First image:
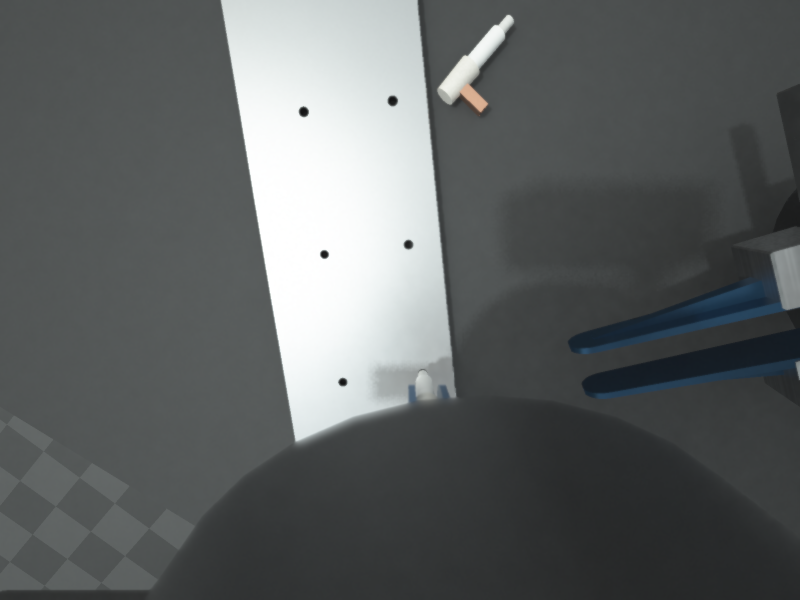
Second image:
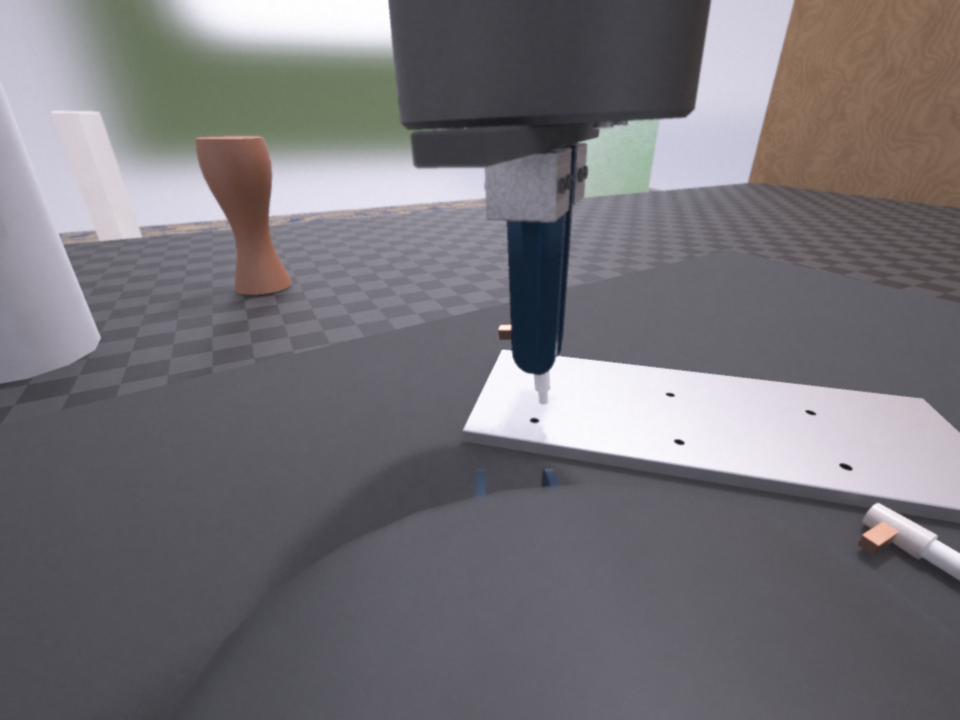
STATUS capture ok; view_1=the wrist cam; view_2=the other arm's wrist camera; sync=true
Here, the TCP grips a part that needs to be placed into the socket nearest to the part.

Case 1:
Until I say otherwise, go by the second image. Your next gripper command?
Tilt the part's rear end 7 degrees right, pivoting on its leading end. Shift the part 2.9 mm left. Then push it straight in.

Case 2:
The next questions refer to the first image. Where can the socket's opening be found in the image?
(422, 373)

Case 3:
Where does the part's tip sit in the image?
(422, 374)

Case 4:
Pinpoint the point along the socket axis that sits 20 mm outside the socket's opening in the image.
(426, 393)

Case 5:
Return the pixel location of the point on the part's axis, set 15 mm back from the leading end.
(425, 395)

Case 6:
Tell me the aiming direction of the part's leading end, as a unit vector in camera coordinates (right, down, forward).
[0.00, -0.27, 0.96]

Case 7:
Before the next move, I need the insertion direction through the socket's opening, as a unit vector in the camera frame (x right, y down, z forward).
[0.00, -0.15, 0.99]

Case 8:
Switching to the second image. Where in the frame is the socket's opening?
(534, 420)

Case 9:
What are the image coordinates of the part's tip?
(543, 402)

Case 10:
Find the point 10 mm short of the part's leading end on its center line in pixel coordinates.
(541, 378)

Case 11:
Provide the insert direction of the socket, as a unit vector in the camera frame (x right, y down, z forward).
[0.00, 0.88, 0.47]

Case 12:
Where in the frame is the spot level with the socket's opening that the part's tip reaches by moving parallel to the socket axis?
(542, 421)

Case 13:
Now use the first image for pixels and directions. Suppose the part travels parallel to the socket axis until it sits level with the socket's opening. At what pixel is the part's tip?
(421, 366)
